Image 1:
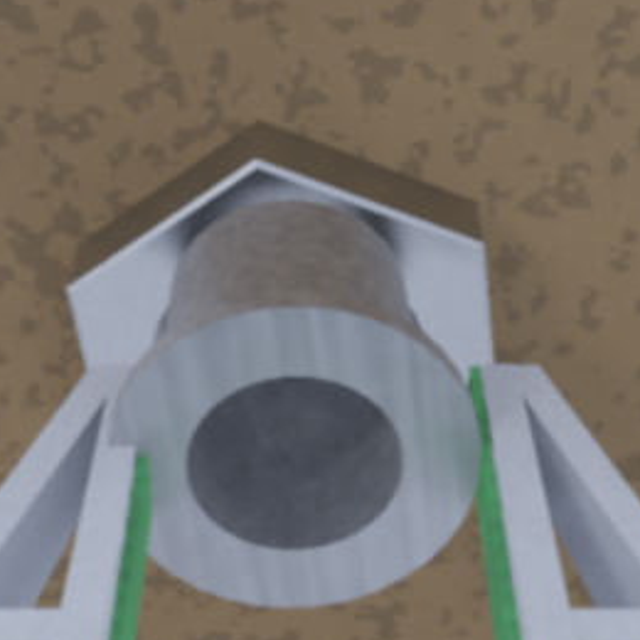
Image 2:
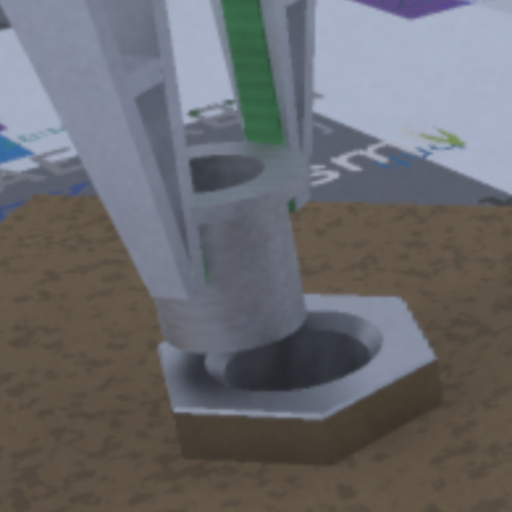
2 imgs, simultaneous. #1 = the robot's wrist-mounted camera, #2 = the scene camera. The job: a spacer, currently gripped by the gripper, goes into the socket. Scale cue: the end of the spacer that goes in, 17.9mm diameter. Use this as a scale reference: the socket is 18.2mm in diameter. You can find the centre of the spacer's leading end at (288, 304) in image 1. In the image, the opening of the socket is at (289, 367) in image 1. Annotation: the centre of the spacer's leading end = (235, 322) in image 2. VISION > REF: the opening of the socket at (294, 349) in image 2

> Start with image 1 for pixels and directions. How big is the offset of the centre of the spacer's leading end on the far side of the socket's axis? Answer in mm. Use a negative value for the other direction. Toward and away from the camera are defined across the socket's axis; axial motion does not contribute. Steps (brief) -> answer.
Image 1: leading end at (288, 304), socket at (289, 367)
Image 2: leading end at (235, 322), socket at (294, 349)
Let g be the gap along the axis, d the offset away from image 1's camera, and s the offset to the right in image 1
s ≈ -0.2 mm
In image 1 it looks -4.7 mm out along the axis: 0.58 g + 0.82 d = -4.7
In image 2 it looks 4.4 mm out along the axis: 0.9 g - 0.24 d + 0.37 s = 4.4
Solving: g = 2.9 mm, d = -7.8 mm
Answer: -7.8
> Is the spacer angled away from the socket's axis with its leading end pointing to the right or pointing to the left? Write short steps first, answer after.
Leading end at (288, 304)
10 mm back along its center line: (291, 380)
If it were straight, that would be at (286, 383)
The difference has a component of 5.1 px to the right
At about 14.39 px/mm, that's 5.1 / 14.39 = 0.4 mm
Its rear end leans asin(0.4 / 10) = 2° that way, so its leading end points to the left
Answer: Left
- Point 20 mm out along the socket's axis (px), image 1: (285, 537)
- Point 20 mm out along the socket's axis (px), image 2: (267, 200)
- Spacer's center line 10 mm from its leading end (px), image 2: (220, 248)
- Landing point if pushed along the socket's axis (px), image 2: (239, 343)
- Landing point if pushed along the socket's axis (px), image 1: (288, 284)
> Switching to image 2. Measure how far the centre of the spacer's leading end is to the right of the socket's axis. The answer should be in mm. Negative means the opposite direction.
-6.6
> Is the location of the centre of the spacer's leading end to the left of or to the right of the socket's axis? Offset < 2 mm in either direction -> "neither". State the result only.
Left
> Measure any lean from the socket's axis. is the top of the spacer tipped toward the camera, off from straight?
no
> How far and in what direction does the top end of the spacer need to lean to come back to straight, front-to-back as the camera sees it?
2° toward the camera
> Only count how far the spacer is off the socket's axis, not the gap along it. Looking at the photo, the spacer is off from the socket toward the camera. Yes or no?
No
